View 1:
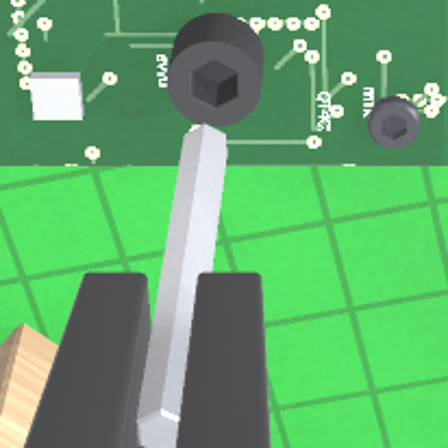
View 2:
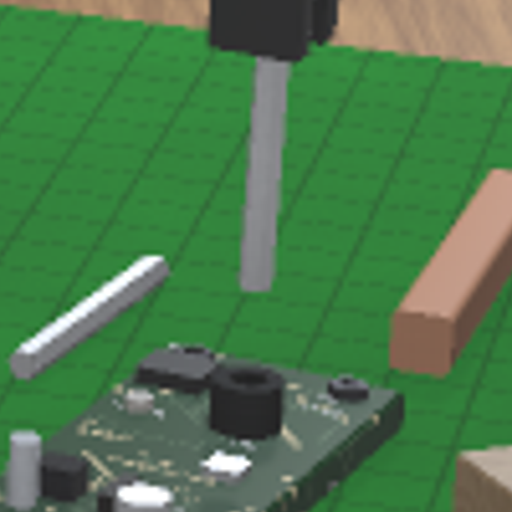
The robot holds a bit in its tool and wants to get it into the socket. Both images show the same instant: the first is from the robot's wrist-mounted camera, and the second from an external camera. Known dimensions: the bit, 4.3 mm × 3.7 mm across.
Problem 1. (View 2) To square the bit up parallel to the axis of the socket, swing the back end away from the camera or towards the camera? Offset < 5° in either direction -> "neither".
neither
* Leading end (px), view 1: (206, 143)
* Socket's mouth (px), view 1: (214, 84)
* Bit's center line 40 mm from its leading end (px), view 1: (166, 408)
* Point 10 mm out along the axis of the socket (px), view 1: (207, 136)
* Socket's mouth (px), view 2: (248, 378)
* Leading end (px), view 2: (254, 287)
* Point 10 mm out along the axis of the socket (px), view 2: (254, 299)
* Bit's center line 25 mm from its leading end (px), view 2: (270, 88)
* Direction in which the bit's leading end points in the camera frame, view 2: [-0.06, 0.97, 0.23]
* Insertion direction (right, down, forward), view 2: [-0.06, 0.97, 0.22]
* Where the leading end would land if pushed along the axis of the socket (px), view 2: (248, 378)
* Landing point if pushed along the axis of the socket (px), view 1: (214, 84)
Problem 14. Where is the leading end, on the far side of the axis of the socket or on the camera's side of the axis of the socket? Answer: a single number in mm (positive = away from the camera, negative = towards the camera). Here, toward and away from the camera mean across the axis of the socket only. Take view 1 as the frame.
-0.1
